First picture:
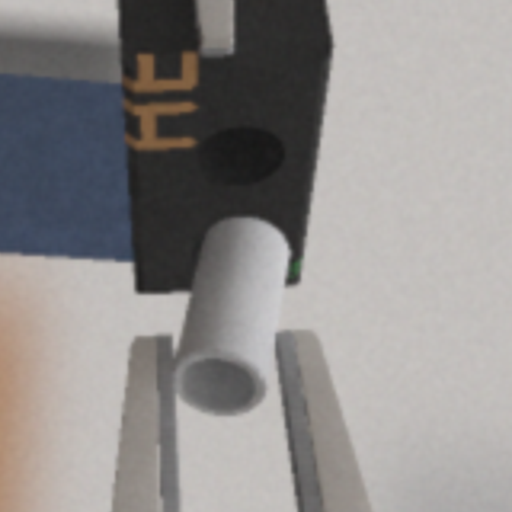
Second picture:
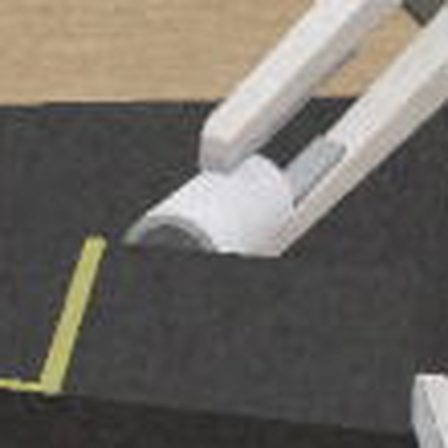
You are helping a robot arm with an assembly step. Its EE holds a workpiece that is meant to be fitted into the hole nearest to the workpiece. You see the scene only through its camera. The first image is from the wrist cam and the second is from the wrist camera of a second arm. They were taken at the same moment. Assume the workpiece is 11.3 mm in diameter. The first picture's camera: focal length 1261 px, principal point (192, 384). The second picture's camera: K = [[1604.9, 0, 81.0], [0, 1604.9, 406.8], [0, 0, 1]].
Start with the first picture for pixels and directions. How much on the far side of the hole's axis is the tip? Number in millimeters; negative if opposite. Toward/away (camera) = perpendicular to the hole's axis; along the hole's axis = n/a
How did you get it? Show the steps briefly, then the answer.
The first picture: tip at (245, 251), hole at (239, 157)
The second picture: tip at (170, 266), hole at (217, 335)
Let g be the gap along the axis, d the offset away from the first picture's camera, and s the offset to the right in the first picture
s ≈ -0.5 mm
In the first picture it looks 12.0 mm out along the axis: 0.78 g + 0.63 d = 12.0
In the second picture it looks -6.1 mm across the axis (right is positive): -1.0 d + 0.01 s = -6.1
Solving: g = 10.5 mm, d = 6.1 mm
Answer: 6.1

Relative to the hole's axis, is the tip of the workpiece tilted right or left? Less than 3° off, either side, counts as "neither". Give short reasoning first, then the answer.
Tip at (245, 251)
20 mm back along its center line: (223, 360)
If it were straight, that would be at (260, 386)
The difference has a component of 33.7 px left
At about 8.32 px/mm, that's 33.7 / 8.32 = 4.1 mm
Its rear end leans asin(4.1 / 20) = 12° that way, so its tip points right
Answer: Right

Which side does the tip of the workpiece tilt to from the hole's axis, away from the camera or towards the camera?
Away
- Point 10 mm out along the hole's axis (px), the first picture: (246, 219)
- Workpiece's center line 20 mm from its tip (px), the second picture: (234, 210)
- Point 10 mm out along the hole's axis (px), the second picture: (229, 276)
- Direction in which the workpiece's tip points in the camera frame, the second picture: [-0.41, 0.39, -0.83]
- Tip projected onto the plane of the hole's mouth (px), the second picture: (155, 326)
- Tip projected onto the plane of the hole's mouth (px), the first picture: (238, 186)
